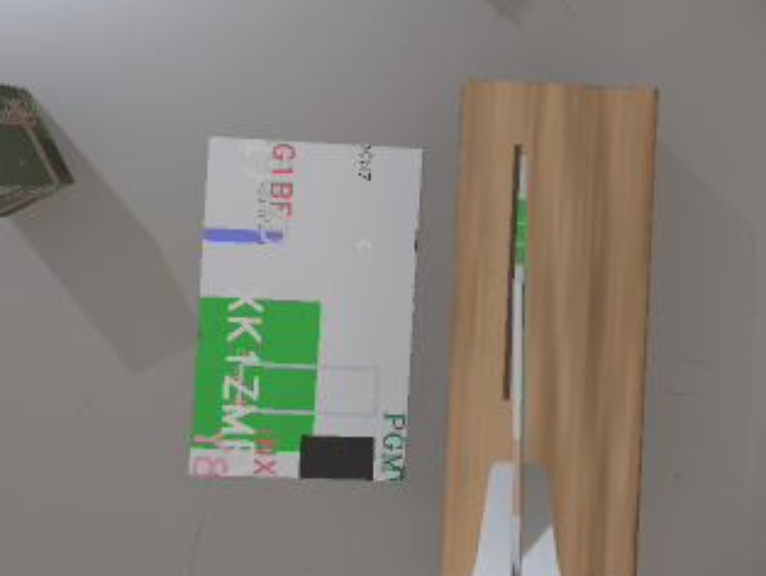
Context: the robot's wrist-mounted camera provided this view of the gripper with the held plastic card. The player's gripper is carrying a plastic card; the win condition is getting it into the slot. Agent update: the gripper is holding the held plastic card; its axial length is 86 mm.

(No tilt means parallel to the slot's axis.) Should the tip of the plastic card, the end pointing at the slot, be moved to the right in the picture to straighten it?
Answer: No

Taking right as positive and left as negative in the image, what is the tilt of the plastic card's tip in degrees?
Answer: 5°

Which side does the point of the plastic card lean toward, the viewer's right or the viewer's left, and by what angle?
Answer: The viewer's right, 5°

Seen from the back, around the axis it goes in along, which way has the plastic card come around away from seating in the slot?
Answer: Counterclockwise

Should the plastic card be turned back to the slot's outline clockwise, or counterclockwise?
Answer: clockwise

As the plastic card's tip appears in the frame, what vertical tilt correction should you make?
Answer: Tip tilted down

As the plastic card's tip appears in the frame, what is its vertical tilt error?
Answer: Tip tilted up

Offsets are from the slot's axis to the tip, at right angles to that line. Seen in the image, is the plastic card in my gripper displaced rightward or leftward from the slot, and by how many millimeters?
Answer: Leftward, 1.1 mm

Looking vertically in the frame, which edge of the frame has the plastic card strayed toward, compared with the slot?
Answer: The bottom edge

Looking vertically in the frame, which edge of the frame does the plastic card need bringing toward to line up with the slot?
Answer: The top edge

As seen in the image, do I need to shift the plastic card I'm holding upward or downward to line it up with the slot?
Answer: upward
